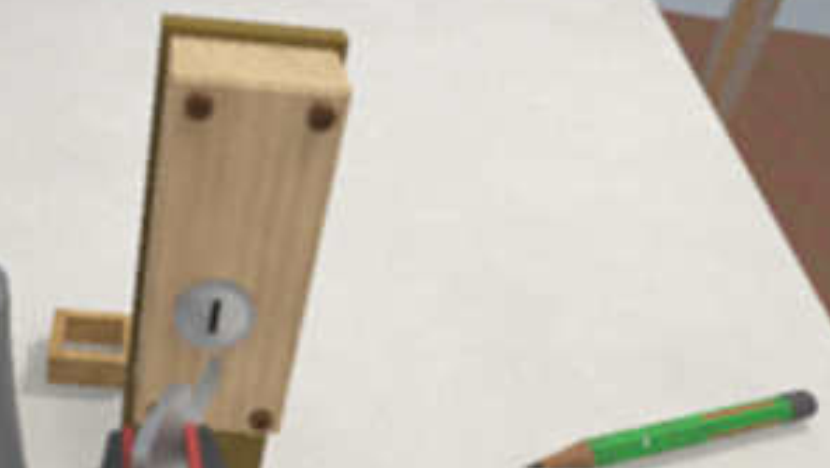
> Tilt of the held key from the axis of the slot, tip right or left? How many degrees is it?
Right, 21°
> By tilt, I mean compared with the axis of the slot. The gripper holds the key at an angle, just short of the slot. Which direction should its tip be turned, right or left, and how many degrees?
Left, 21 degrees
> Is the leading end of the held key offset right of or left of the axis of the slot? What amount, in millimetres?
Right, 0.2 mm
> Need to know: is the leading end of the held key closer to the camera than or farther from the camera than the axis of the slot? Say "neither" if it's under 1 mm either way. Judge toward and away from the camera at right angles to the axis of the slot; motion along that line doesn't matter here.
Farther
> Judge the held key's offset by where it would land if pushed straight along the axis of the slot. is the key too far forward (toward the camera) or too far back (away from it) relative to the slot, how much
too far back, 8.4 mm
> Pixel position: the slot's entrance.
(214, 316)
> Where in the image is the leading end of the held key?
(219, 362)
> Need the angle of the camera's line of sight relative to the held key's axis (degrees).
40°
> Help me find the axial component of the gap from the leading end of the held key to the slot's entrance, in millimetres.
5.4 mm
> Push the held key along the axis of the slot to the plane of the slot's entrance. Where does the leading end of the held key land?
(218, 348)
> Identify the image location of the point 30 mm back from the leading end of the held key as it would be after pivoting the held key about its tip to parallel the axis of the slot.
(227, 453)
